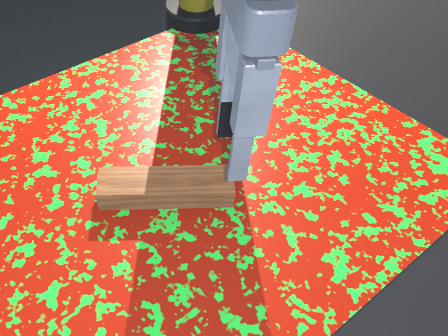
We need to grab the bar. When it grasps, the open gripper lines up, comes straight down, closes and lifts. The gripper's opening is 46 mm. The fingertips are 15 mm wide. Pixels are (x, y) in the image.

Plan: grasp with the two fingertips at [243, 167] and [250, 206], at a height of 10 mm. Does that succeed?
No.
